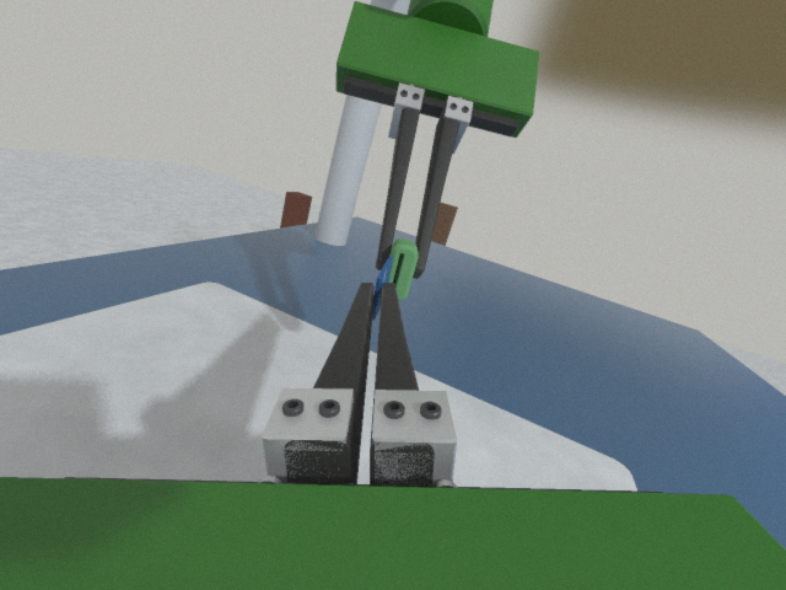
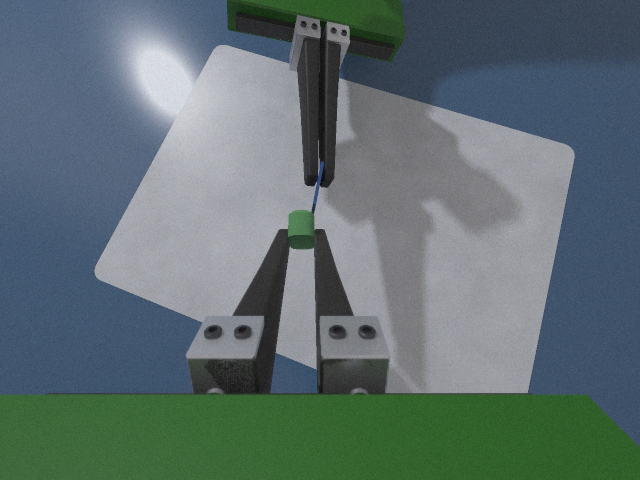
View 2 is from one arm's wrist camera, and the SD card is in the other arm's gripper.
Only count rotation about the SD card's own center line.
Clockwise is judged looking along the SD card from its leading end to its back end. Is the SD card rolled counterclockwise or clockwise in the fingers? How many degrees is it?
Counterclockwise, 8 deg

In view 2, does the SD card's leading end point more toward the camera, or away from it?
Toward

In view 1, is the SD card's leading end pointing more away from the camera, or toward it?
Away

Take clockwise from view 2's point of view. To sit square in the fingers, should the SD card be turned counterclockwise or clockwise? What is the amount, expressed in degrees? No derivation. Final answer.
Clockwise, 8 deg

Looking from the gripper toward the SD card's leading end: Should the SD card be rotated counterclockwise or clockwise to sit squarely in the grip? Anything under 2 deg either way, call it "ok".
Counterclockwise
